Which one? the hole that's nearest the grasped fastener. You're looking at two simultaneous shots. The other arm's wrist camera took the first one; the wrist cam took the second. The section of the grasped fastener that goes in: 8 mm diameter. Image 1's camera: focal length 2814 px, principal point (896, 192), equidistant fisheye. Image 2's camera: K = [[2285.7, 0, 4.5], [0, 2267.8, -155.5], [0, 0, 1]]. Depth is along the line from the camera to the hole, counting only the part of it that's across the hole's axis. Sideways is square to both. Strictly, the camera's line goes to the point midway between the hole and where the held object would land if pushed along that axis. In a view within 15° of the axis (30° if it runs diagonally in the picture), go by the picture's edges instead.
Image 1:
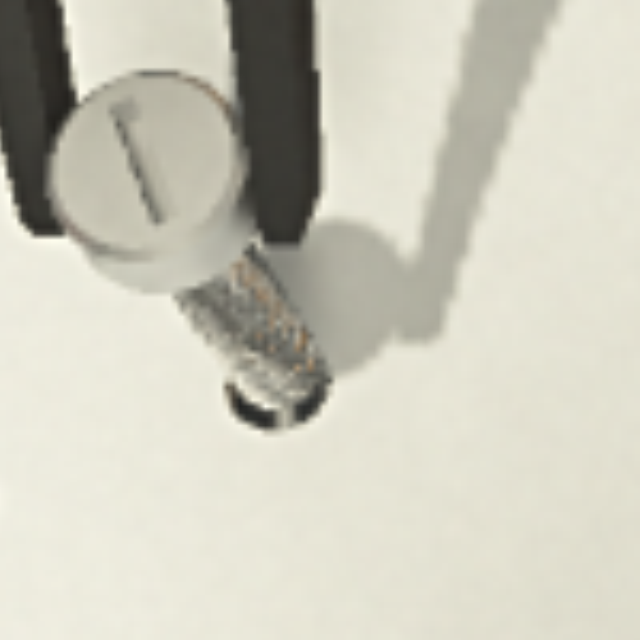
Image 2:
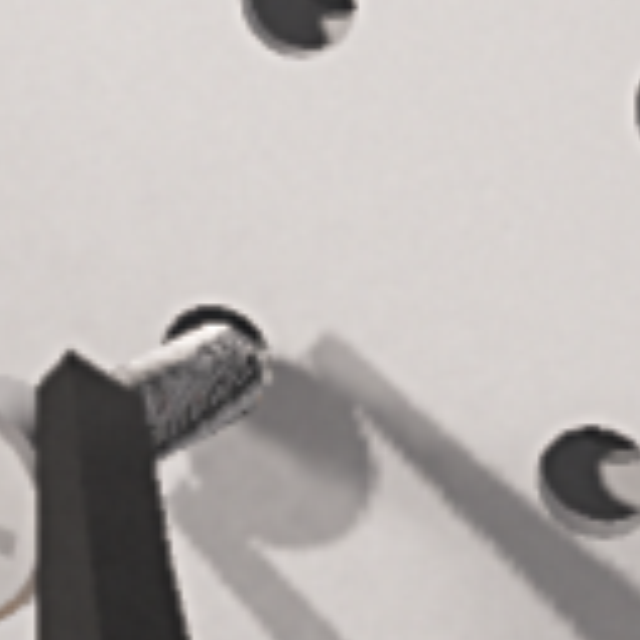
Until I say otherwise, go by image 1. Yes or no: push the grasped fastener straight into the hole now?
No. Tilt the grasped fastener's rear end 5.6° right and 10.6° to the far side, pivoting on its tip. Shift the grasped fastener 1 mm to the near side. Then slide it straight in.
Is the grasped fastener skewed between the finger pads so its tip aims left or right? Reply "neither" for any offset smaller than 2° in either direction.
neither
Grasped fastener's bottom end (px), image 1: (278, 368)
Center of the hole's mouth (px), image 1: (278, 384)
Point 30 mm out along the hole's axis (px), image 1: (212, 191)
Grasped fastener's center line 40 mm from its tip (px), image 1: (165, 195)
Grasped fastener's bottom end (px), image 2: (223, 371)
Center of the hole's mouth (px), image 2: (216, 358)
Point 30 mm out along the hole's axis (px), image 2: (112, 506)
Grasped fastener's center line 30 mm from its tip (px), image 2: (61, 454)
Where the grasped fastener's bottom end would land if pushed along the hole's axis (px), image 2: (226, 367)
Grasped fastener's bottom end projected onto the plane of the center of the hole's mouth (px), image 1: (279, 373)
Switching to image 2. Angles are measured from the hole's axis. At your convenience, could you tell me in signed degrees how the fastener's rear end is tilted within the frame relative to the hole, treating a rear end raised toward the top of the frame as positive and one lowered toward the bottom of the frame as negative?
+7.9°
